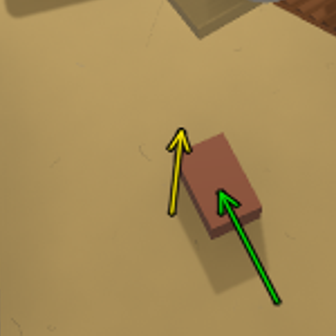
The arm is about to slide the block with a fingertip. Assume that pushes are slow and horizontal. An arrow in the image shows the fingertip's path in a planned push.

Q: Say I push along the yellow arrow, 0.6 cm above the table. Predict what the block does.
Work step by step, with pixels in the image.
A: The push goes from [171, 213] to [181, 131].
In the image, it goes mostly up.
The center of mass is at [217, 185].
The push's line passes left of the center of mass.
Pushing up, left of the center of mass, turns it clockwise.
Answer: It slides, and turns clockwise by about 25° (seen from above).
